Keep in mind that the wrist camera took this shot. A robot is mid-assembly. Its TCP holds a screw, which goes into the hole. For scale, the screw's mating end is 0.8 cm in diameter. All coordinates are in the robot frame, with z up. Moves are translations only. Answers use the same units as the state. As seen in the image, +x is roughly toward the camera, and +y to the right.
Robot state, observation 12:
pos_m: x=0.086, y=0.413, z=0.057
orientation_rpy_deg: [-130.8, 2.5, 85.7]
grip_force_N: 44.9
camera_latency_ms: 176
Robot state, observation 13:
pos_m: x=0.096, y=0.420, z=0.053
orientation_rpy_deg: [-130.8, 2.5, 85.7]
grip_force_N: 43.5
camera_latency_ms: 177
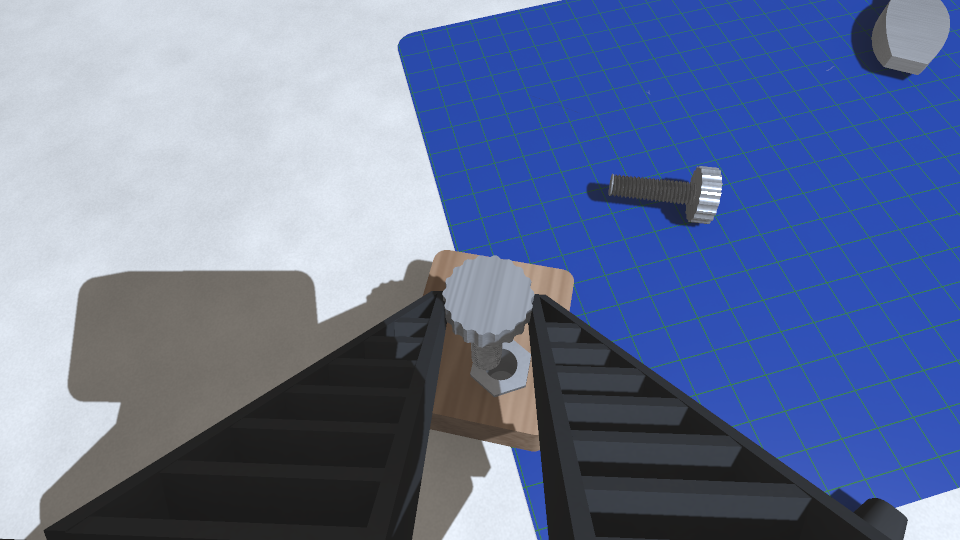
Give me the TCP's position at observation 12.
x=0.086, y=0.413, z=0.057
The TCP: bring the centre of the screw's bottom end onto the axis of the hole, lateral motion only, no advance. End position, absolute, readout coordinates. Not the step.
x=0.097, y=0.424, z=0.053
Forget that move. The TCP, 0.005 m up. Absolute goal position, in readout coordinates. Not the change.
x=0.096, y=0.420, z=0.058
